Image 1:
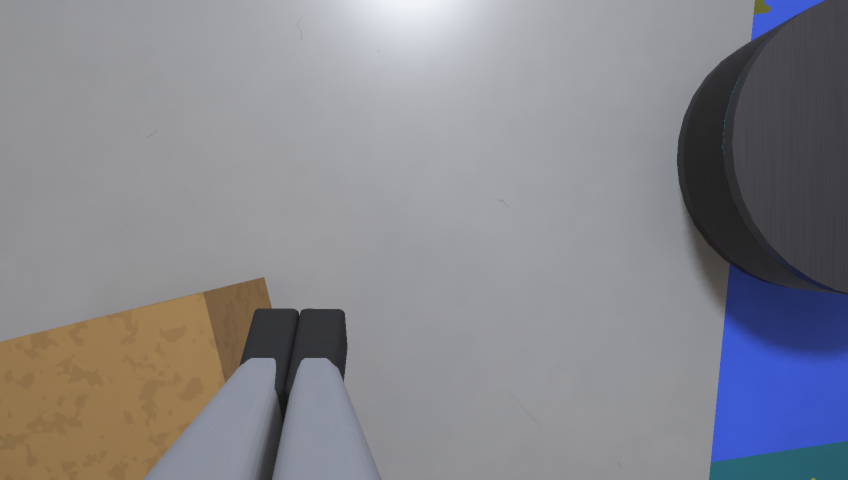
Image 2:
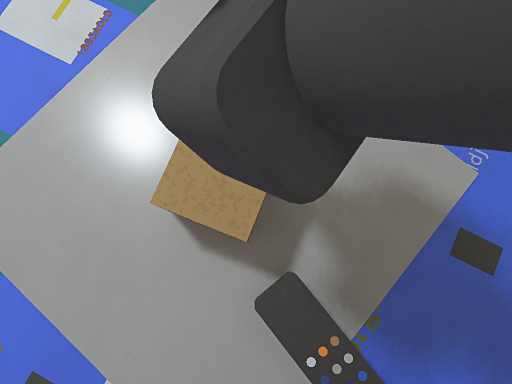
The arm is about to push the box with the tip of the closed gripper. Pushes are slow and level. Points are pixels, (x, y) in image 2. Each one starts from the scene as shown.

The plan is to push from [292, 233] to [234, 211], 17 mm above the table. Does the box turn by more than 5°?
Yes

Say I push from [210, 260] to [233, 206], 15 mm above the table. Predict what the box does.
It slides, and turns counterclockwise by about 30° (seen from above).

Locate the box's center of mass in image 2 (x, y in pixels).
[219, 189]

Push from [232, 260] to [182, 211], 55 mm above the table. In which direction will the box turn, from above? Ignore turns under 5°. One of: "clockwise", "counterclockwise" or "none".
clockwise

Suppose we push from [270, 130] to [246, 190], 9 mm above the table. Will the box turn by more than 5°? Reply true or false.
true
